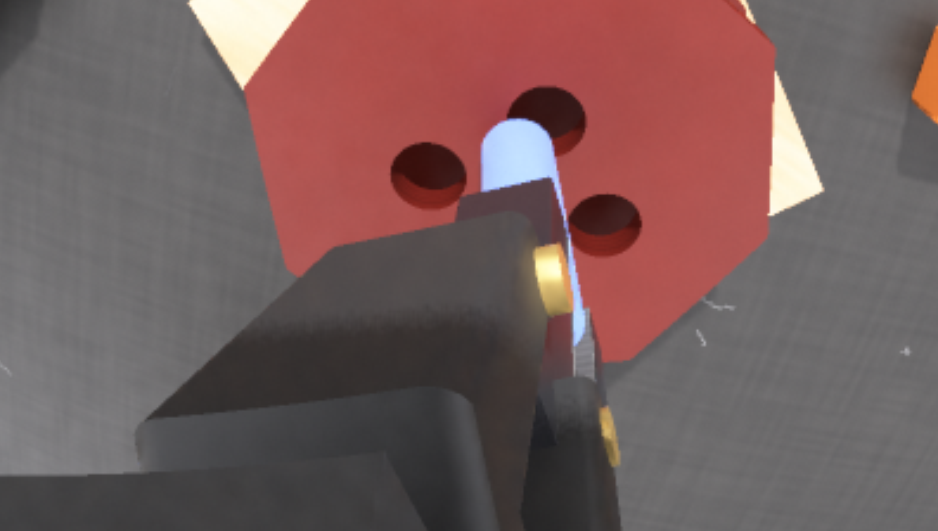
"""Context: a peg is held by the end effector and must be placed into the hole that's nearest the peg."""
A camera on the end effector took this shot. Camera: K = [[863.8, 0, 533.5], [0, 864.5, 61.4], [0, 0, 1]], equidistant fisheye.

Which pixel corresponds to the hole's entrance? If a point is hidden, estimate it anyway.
(546, 122)
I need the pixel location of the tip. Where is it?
(517, 151)
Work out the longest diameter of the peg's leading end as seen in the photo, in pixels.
72 px
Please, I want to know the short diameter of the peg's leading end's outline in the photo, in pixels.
64 px
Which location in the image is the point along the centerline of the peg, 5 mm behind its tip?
(518, 166)
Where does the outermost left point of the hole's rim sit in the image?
(506, 122)
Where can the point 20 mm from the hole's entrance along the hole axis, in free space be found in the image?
(548, 187)
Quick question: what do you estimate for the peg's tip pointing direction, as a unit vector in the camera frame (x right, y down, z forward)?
[-0.06, -0.34, 0.94]
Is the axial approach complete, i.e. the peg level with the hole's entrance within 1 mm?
yes
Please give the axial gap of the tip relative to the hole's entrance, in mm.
0.5 mm
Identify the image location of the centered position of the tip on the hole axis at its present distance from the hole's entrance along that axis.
(546, 124)
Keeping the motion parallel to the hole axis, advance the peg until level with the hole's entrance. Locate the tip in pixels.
(517, 150)
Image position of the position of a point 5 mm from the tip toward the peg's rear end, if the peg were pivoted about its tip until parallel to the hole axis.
(516, 167)
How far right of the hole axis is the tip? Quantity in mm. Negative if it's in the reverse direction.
-4.4
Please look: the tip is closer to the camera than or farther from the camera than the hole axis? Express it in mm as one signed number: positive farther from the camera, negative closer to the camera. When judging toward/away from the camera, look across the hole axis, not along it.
+4.7
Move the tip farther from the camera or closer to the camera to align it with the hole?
closer
